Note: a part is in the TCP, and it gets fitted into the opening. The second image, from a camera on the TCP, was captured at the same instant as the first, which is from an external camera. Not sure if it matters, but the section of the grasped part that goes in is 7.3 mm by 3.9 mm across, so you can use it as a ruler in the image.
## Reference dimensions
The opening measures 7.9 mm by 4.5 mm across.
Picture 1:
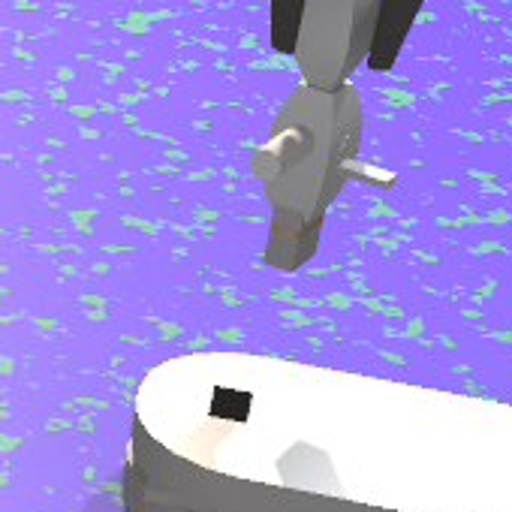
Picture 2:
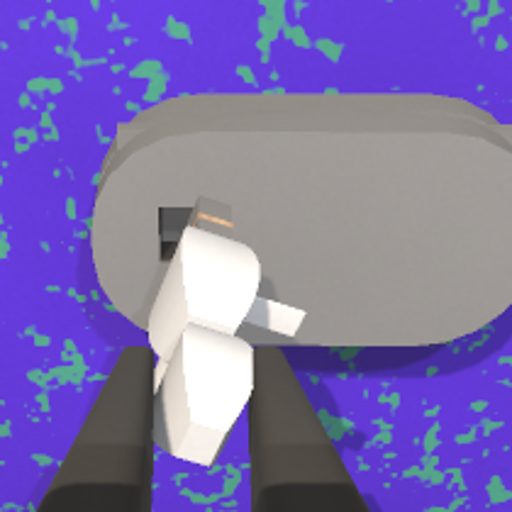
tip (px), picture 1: (289, 259)
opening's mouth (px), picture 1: (230, 404)
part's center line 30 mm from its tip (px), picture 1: (336, 31)
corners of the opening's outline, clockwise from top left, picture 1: (215, 386), (251, 393), (245, 422), (209, 415)
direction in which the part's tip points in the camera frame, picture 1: [-0.11, 0.86, 0.50]
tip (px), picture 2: (203, 226)
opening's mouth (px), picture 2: (177, 234)
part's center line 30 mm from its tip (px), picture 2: (201, 387)
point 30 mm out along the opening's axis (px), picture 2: (171, 375)
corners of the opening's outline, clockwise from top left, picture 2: (160, 208), (195, 208), (194, 260), (160, 260)
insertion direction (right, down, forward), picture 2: [0.03, -0.59, 0.81]
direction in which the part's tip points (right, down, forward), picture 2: [0.03, -0.57, 0.82]
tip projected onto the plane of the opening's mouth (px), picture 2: (204, 162)
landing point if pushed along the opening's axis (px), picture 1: (265, 371)
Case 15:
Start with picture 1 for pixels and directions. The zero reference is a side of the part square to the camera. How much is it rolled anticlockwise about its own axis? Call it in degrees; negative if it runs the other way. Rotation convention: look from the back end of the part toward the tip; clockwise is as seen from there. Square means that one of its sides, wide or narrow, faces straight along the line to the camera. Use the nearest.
-20
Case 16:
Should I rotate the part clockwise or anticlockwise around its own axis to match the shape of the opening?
anticlockwise
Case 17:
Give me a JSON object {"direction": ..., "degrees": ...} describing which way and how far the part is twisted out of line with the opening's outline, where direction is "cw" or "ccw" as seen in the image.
{"direction": "cw", "degrees": 20}
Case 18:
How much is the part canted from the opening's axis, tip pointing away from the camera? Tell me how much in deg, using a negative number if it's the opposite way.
-1
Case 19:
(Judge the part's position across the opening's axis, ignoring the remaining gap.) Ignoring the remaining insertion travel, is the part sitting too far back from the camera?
Yes.
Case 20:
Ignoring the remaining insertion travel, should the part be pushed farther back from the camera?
No.
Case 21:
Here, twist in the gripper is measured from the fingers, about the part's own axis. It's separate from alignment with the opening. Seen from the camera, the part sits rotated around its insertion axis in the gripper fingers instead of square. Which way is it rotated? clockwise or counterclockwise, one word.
clockwise
